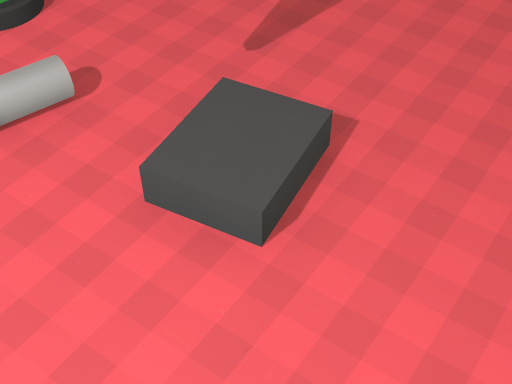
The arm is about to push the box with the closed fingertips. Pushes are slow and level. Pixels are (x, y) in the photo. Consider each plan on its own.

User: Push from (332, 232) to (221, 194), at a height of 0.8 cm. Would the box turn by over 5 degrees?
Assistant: Yes

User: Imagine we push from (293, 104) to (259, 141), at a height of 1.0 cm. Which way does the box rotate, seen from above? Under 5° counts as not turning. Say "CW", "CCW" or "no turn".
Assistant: no turn

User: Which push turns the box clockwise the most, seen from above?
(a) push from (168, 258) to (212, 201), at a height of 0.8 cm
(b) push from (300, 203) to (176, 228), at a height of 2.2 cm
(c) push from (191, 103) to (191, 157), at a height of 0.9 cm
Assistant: (b)

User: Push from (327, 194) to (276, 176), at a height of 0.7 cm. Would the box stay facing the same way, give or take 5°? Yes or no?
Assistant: Yes

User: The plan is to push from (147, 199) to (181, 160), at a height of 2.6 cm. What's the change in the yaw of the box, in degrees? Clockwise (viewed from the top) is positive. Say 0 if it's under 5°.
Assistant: 13

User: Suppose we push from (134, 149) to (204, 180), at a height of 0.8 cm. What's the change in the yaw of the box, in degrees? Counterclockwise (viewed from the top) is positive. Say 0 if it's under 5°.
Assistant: 24

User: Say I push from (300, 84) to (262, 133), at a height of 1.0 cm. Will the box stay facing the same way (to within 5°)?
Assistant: Yes.

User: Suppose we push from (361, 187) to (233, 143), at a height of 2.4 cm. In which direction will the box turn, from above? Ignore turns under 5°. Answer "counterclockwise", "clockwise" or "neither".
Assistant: neither
